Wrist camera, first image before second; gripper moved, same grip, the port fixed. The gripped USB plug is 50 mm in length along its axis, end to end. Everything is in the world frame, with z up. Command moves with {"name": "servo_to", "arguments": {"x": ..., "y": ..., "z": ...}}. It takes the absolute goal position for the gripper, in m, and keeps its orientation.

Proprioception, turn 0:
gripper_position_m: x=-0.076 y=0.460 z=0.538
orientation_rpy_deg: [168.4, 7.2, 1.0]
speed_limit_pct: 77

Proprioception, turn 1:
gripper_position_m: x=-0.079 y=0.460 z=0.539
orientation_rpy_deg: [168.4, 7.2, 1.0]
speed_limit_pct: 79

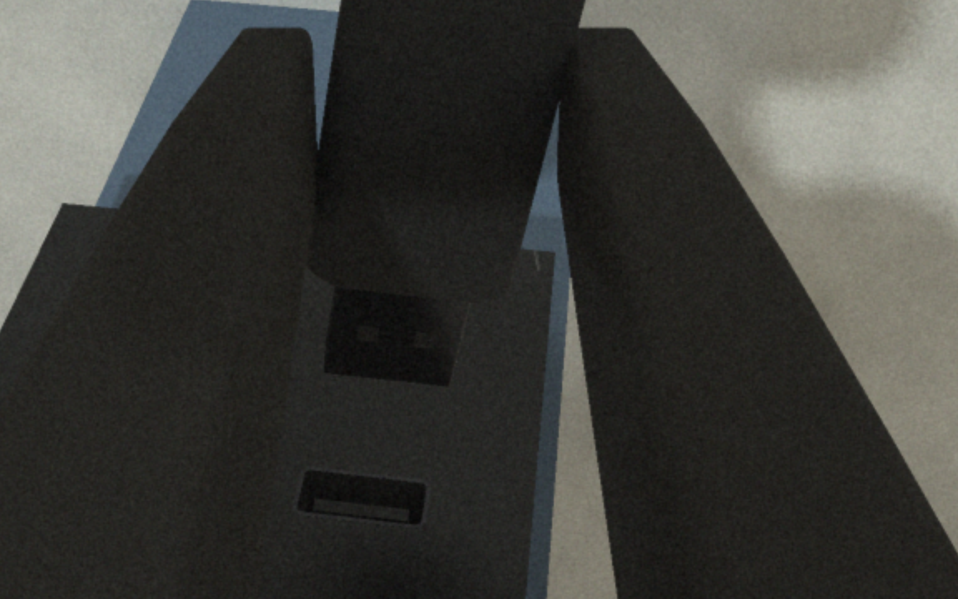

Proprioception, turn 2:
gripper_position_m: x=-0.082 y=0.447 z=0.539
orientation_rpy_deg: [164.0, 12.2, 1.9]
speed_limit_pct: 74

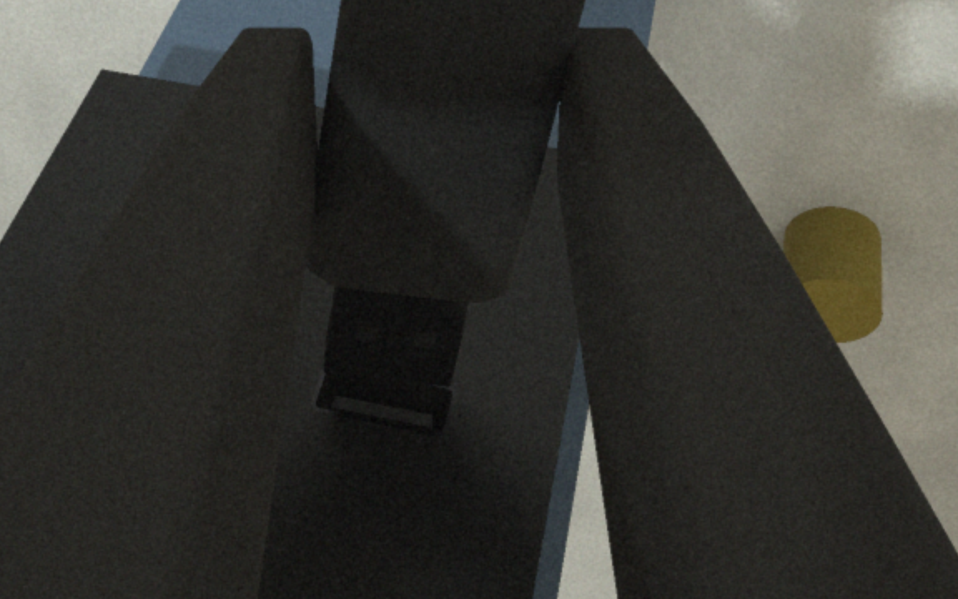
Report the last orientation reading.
[164.0, 12.2, 1.9]
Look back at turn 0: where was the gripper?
x=-0.076 y=0.460 z=0.538
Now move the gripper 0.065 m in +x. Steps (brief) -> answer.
Now at x=-0.082 y=0.447 z=0.539
Move by x=0.065 y=0.000 z=0.000
x: -0.082 + 0.065 = -0.017
y: 0.447 + 0.000 = 0.447
z: 0.539 + 0.000 = 0.539
=> {"name": "servo_to", "arguments": {"x": -0.017, "y": 0.447, "z": 0.539}}
